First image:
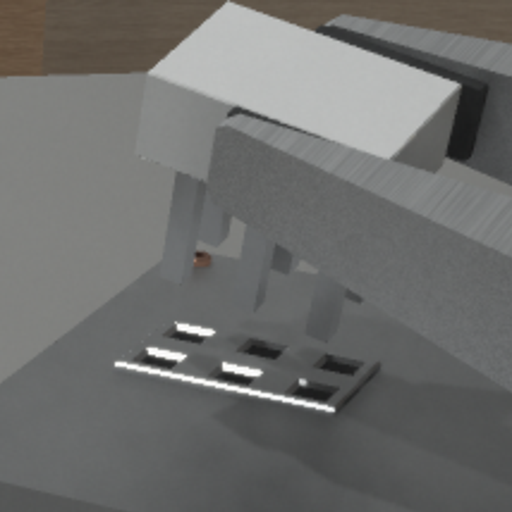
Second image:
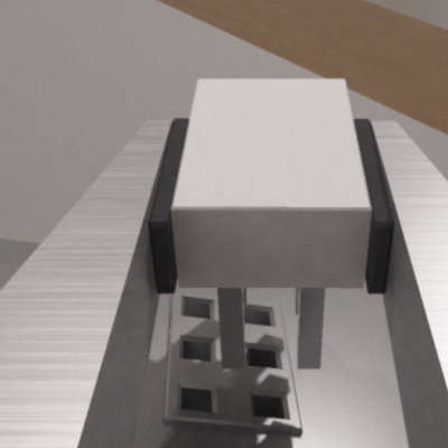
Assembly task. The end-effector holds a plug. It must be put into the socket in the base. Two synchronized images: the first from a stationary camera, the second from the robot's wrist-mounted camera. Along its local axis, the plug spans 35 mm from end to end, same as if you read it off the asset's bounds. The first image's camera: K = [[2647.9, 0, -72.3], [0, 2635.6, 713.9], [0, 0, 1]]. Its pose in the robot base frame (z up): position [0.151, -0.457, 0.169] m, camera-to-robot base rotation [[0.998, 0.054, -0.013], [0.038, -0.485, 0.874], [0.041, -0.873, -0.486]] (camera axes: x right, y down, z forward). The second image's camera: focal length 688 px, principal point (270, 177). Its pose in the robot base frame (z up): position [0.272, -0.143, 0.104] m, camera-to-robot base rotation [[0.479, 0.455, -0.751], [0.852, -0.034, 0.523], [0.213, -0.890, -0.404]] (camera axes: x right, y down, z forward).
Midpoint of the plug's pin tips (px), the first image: (265, 284)
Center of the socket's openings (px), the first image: (248, 361)
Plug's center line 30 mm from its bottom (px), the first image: (299, 109)
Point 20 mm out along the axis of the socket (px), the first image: (262, 232)
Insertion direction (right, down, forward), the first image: [-0.04, 0.87, 0.49]
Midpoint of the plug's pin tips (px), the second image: (271, 307)
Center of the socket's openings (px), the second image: (230, 351)
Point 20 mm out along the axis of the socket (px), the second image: (253, 257)
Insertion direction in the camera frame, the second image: [-0.21, 0.89, 0.40]
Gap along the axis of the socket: 10.4 mm
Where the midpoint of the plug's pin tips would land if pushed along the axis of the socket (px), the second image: (258, 353)
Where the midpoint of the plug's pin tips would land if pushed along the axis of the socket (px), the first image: (258, 350)

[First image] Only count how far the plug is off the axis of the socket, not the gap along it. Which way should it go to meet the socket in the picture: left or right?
Left

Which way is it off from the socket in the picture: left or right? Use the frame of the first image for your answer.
Right

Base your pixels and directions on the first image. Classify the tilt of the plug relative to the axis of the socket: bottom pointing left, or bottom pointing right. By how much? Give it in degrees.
Left, 4°

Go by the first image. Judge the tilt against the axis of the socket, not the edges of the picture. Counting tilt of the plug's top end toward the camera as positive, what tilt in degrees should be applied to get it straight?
-15°

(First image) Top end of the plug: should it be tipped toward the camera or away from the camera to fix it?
away

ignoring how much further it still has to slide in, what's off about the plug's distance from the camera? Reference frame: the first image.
it's too far

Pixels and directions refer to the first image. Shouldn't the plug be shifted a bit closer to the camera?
Yes

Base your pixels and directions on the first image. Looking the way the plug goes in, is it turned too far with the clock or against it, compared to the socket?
With it

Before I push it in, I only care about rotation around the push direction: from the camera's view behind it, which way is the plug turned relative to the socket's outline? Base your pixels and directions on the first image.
Clockwise

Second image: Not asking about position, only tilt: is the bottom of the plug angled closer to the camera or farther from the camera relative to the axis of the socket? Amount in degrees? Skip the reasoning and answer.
Farther, 11°

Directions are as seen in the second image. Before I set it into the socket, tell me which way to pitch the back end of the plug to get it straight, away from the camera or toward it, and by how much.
Away from the camera by 11°

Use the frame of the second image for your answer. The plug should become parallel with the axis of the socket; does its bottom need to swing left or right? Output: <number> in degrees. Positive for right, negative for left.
-11

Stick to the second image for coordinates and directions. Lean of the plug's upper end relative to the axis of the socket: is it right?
No
